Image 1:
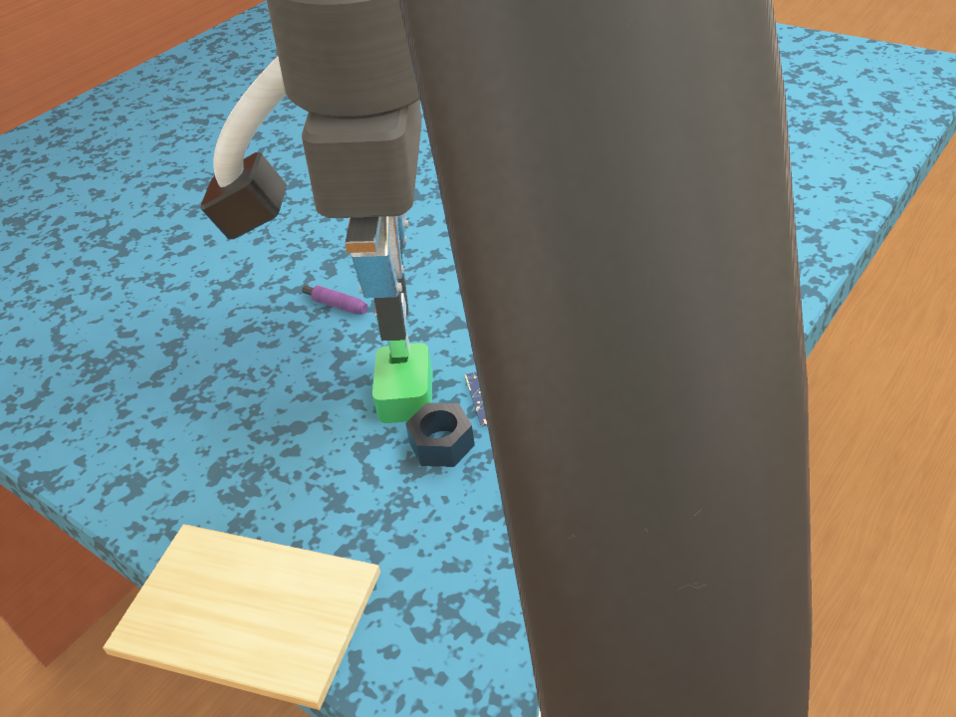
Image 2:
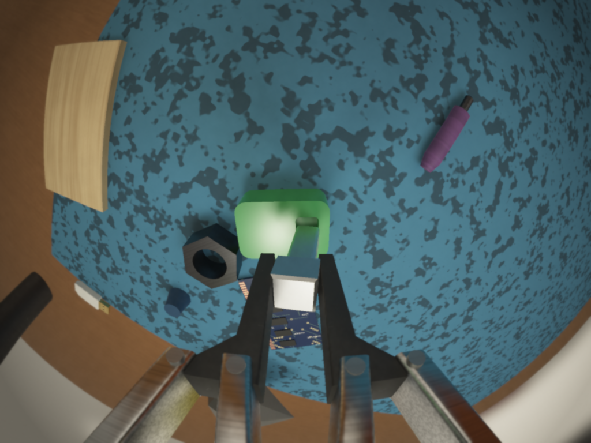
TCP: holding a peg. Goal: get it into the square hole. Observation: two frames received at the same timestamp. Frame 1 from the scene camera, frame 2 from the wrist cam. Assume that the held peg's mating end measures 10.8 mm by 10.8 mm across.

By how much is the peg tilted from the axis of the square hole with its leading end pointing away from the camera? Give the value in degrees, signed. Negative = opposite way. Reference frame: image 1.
8
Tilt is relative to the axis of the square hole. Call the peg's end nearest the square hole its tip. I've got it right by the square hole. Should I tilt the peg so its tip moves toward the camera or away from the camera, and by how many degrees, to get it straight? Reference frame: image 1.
Tip toward the camera, 8°
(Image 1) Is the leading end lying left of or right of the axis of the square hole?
Right
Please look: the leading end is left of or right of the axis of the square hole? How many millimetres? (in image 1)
1.9 mm right
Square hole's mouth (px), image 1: (398, 356)
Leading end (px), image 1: (400, 350)
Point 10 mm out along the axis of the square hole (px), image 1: (396, 344)
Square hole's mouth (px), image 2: (307, 227)
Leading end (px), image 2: (307, 236)
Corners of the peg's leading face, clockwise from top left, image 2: (296, 225), (319, 227), (318, 247), (296, 245)
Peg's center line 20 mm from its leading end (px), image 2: (301, 260)
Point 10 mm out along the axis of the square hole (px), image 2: (307, 237)
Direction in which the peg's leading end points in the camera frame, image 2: [0.15, -0.41, 0.90]
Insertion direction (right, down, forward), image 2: [0.01, -0.41, 0.91]
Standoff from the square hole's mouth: 5.1 mm
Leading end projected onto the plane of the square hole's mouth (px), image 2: (307, 231)
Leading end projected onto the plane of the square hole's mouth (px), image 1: (401, 356)
